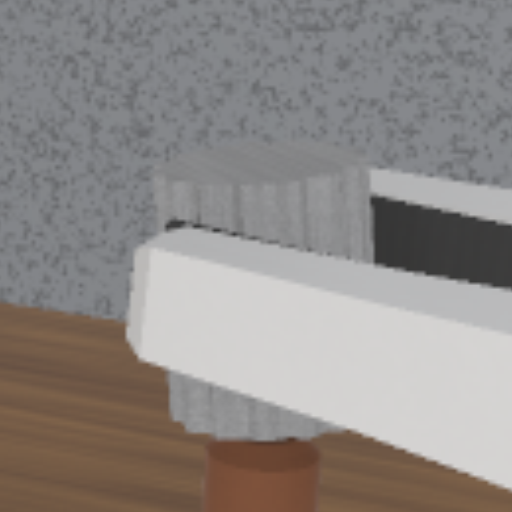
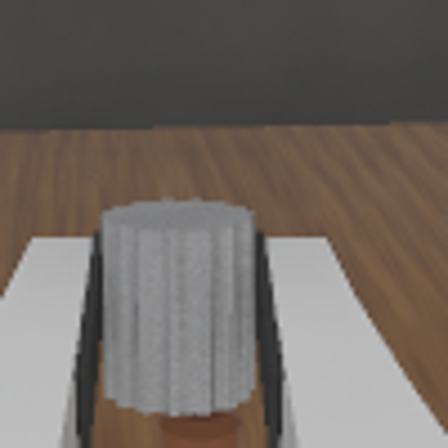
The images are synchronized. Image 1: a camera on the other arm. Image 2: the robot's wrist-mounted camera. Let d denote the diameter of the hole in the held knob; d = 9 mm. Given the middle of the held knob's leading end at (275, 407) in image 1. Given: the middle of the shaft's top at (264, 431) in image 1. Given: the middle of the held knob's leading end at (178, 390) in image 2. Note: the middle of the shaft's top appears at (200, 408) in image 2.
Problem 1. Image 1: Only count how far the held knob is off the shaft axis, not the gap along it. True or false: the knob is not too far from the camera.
True
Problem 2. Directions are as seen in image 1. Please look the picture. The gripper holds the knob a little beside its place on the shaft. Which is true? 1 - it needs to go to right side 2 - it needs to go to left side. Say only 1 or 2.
2
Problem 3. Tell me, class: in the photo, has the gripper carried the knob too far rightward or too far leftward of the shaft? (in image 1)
It has carried it too far rightward.
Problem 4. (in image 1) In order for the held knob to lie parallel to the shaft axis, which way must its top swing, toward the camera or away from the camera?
Toward
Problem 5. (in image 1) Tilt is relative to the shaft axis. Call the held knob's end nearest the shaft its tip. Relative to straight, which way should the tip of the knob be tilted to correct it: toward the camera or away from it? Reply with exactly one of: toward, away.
away
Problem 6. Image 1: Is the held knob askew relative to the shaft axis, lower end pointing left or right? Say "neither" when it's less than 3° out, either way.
Right
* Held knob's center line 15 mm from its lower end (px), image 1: (262, 208)
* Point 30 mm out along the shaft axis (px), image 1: (286, 37)
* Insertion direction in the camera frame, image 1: [-0.03, 0.97, 0.24]
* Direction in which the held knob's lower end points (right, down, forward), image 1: [0.08, 0.98, 0.19]
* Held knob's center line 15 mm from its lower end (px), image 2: (178, 248)
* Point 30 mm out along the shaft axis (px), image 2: (201, 131)
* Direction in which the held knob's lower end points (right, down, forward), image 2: [0.00, 0.98, 0.18]
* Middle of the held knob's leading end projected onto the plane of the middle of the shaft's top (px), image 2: (179, 415)
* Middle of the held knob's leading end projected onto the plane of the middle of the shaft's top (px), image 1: (273, 444)
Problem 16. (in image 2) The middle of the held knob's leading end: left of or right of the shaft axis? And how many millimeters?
Left, 2.2 mm
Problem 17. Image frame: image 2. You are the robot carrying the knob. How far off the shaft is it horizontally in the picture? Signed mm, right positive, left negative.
-2.2 mm
